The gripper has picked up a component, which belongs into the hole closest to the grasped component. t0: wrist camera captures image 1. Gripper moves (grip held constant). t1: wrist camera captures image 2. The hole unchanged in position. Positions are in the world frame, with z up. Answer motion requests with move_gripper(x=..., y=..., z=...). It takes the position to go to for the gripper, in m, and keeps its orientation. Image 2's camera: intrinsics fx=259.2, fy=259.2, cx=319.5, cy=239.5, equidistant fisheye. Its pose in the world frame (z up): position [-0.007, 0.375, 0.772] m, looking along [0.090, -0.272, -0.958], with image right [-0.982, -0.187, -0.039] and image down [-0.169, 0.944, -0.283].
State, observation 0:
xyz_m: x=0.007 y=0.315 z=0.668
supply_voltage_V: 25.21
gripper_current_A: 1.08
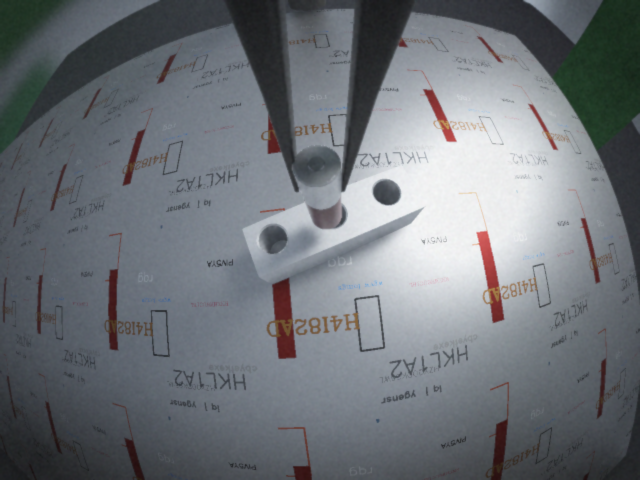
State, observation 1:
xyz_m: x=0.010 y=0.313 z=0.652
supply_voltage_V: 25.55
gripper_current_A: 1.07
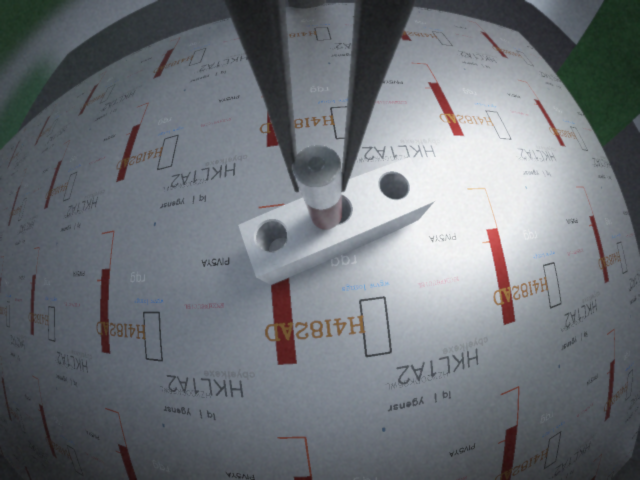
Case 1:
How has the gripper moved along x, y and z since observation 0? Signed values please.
x=0.003 y=-0.002 z=-0.016

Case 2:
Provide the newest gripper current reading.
1.07 A

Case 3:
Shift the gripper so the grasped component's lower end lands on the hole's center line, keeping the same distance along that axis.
move_gripper(x=0.005, y=0.306, z=0.652)
